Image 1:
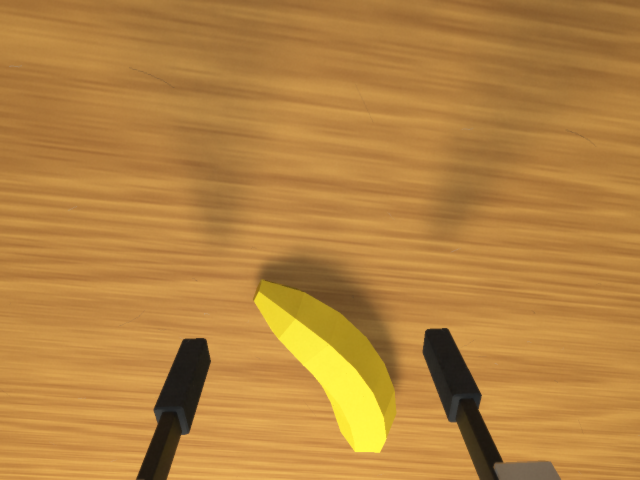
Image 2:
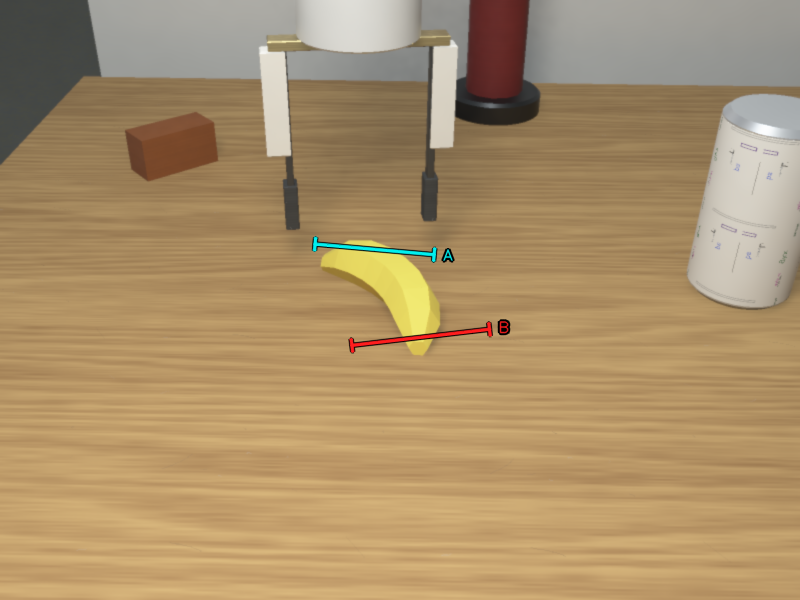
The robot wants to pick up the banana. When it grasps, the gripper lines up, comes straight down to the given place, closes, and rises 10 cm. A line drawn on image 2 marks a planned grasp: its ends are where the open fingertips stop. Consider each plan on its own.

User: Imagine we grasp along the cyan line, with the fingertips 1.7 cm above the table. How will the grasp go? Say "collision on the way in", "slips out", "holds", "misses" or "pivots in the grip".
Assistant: slips out

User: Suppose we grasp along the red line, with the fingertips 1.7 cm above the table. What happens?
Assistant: The fingers miss it, and close on air.
